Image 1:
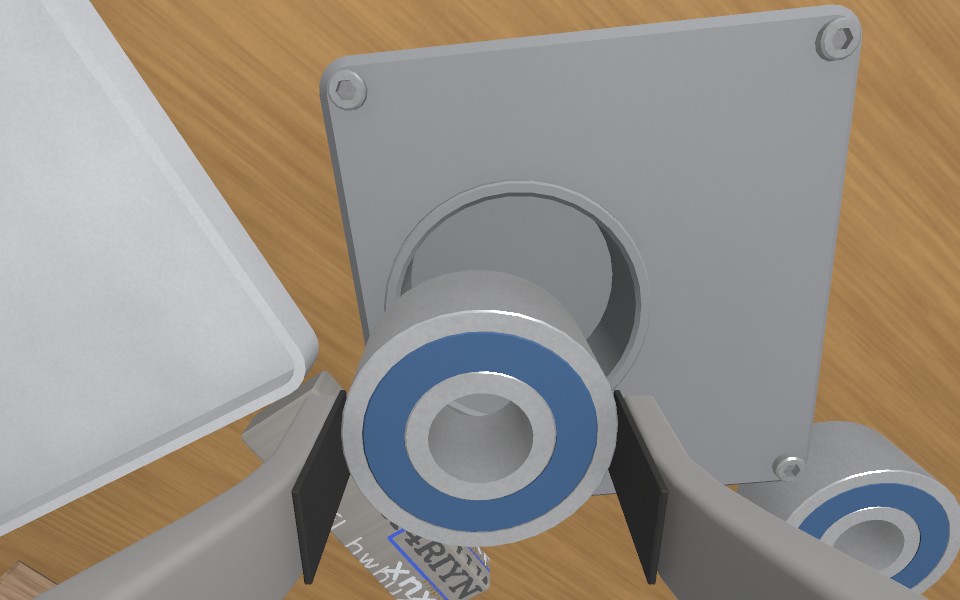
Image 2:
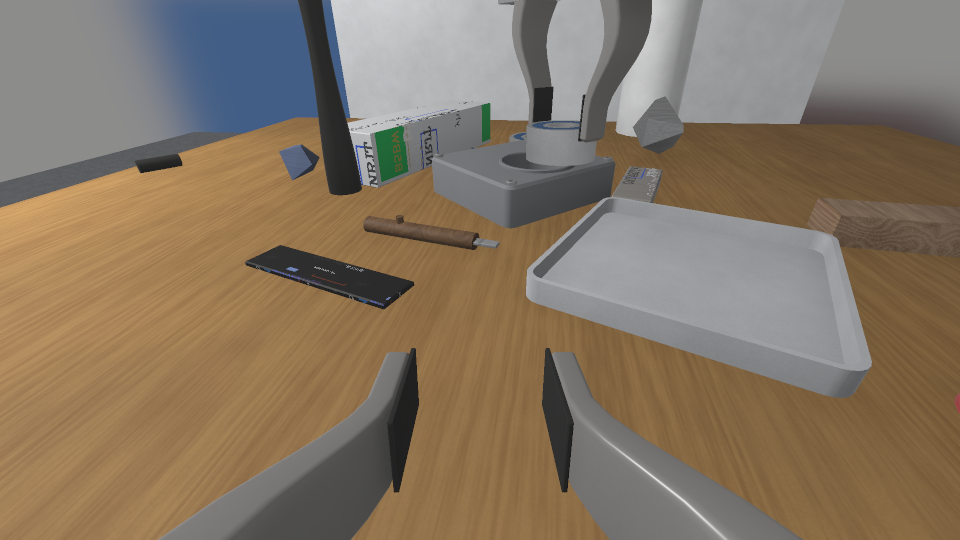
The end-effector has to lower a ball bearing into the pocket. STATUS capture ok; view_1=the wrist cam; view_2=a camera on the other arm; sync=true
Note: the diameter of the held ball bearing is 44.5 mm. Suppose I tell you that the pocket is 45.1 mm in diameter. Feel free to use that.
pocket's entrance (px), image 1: (517, 316)
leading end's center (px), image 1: (476, 378)
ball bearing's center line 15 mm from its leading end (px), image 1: (479, 421)
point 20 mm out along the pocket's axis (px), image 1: (525, 363)
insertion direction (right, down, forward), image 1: [0.00, -0.34, 0.94]
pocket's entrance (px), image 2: (537, 159)
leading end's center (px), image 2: (559, 157)
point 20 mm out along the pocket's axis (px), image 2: (538, 127)
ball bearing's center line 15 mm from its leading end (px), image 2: (561, 134)
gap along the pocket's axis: 1.0 mm
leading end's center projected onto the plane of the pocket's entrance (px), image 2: (559, 159)
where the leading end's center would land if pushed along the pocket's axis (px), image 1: (476, 376)
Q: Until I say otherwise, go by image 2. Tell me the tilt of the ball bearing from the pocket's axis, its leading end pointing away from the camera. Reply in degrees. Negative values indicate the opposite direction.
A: -1.9
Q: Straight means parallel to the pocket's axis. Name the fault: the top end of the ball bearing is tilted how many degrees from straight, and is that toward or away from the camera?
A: 1.9 degrees away from the camera
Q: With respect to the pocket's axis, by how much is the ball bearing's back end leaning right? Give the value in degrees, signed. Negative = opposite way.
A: -1.2
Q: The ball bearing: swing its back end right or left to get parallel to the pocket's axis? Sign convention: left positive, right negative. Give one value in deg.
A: -1.2
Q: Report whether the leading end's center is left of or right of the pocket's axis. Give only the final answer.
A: right
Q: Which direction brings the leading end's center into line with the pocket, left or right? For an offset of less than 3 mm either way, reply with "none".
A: left
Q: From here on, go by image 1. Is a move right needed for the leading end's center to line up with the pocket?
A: yes
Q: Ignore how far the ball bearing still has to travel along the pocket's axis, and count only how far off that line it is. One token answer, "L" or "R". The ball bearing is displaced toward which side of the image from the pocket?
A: L
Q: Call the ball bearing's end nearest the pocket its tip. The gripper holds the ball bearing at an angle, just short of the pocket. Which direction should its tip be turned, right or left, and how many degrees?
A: Right, 2.2 degrees
